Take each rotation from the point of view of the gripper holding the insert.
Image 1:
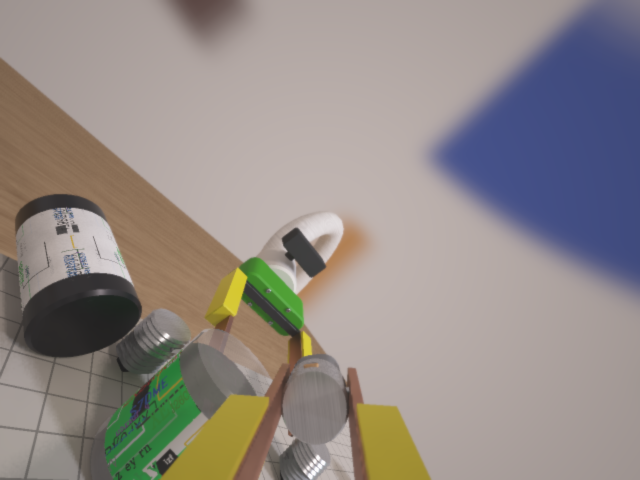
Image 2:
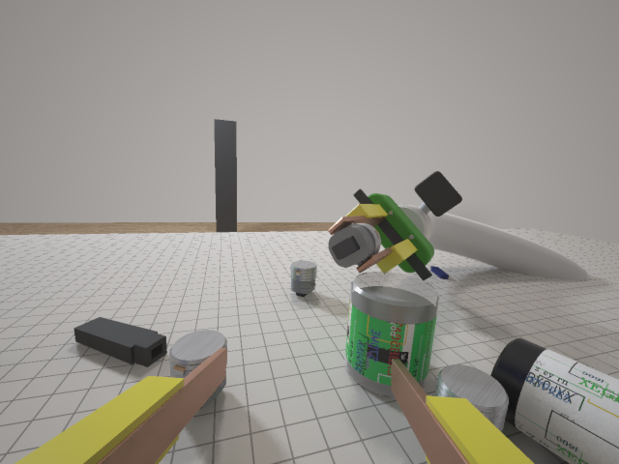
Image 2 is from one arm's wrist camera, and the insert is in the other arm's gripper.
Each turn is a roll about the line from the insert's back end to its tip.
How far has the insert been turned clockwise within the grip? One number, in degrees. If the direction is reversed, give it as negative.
-10
